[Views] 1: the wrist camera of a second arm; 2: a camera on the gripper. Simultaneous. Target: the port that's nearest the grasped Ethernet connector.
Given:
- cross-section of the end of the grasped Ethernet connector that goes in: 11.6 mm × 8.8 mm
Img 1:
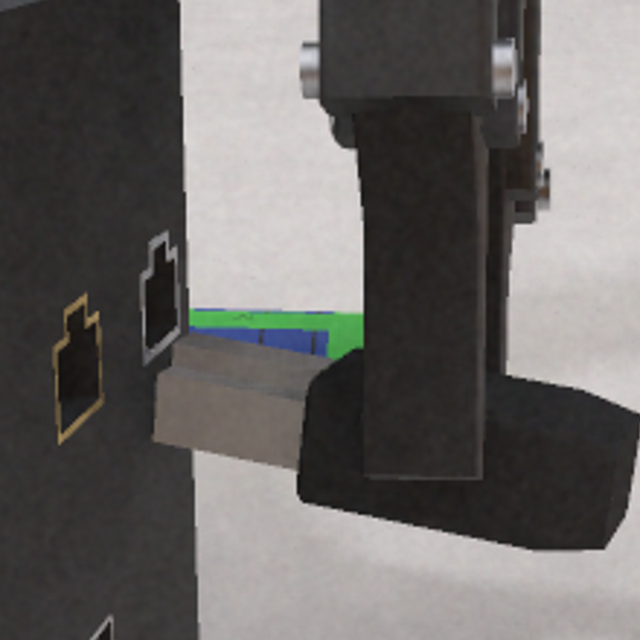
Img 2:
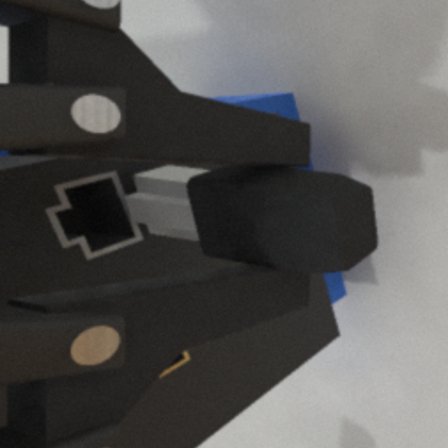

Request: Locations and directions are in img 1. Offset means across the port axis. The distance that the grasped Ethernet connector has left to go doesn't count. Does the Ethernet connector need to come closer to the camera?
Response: Yes.
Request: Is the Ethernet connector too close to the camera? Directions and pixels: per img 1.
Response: No.
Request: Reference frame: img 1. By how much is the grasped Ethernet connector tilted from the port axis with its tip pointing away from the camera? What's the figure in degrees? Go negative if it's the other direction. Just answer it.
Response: 6
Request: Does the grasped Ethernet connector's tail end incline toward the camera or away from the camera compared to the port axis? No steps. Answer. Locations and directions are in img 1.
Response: Toward
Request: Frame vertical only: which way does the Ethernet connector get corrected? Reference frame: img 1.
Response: Toward the top
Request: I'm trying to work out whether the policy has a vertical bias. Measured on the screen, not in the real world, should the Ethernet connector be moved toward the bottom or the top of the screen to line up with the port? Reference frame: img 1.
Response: Top
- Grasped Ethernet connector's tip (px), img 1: (175,392)
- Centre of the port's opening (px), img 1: (160,304)
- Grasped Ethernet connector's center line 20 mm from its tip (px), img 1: (375,432)
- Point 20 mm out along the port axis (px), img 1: (370,311)
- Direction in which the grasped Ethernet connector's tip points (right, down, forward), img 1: [-0.95, -0.20, 0.24]
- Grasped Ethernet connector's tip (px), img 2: (158,198)
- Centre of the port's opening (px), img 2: (101,214)
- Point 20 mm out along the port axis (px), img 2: (173,220)
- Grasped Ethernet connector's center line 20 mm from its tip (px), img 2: (245,211)
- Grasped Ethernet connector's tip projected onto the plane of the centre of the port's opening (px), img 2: (154,198)
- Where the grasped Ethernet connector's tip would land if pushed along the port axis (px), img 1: (163,392)
